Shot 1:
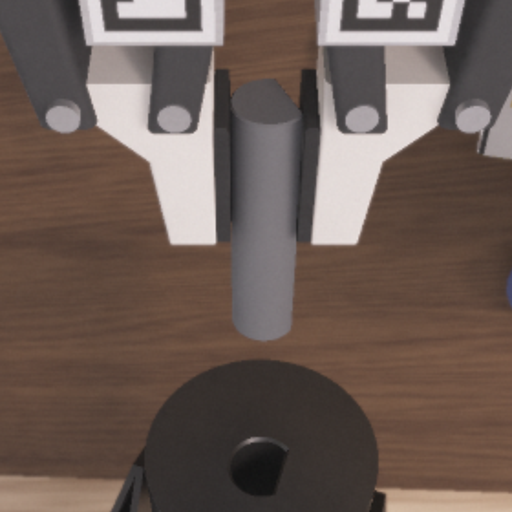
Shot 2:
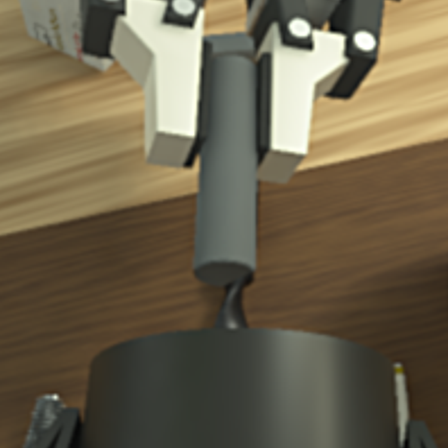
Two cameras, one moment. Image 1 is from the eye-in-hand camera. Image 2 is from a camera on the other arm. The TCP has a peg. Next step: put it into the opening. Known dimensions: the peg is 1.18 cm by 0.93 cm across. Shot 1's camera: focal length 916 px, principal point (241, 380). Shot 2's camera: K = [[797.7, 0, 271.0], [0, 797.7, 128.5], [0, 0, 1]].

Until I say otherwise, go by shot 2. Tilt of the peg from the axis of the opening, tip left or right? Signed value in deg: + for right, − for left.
1
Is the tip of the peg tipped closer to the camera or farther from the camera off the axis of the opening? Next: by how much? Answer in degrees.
2 degrees closer
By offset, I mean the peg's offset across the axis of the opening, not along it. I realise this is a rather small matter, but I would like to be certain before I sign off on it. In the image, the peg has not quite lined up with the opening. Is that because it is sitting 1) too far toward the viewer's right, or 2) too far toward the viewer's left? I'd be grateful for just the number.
2
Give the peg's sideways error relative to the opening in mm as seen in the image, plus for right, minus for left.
-4.4 mm
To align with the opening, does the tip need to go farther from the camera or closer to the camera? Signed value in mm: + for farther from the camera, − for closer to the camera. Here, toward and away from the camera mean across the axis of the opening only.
-18.7
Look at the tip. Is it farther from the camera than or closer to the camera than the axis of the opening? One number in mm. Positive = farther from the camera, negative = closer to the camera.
18.7
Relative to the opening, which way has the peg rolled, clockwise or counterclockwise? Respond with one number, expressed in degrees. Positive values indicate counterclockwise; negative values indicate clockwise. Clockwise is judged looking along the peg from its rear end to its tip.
40
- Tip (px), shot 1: (263, 317)
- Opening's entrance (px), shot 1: (261, 466)
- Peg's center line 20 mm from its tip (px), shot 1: (265, 240)
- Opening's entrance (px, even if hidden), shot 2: (248, 370)
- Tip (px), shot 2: (225, 274)
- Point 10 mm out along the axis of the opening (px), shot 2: (249, 306)
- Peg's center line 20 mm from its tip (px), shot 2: (227, 181)
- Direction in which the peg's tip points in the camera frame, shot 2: [0.01, 0.83, -0.56]
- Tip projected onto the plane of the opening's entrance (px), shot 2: (220, 399)
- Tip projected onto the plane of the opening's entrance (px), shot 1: (261, 386)
